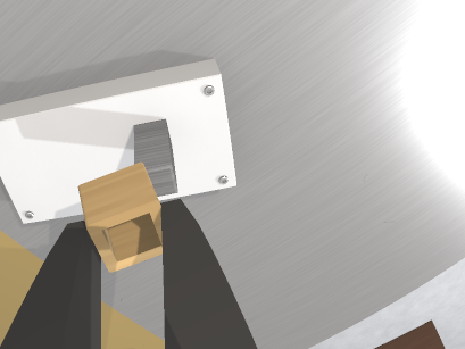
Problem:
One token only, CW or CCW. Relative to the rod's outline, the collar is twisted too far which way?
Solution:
CCW

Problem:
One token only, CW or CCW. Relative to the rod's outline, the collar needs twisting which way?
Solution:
CW

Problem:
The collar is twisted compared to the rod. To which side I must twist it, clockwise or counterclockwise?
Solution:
Clockwise

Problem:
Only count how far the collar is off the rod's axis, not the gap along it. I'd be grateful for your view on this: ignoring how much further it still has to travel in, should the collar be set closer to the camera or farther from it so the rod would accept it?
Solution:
farther

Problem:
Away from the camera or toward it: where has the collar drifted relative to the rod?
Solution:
Toward it

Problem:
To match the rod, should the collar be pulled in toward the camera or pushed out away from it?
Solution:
Pushed out

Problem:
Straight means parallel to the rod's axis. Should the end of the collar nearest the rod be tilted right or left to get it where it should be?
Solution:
right

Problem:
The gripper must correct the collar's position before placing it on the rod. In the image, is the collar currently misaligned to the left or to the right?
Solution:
To the left

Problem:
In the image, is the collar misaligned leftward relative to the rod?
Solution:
Yes

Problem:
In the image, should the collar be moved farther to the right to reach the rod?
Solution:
Yes
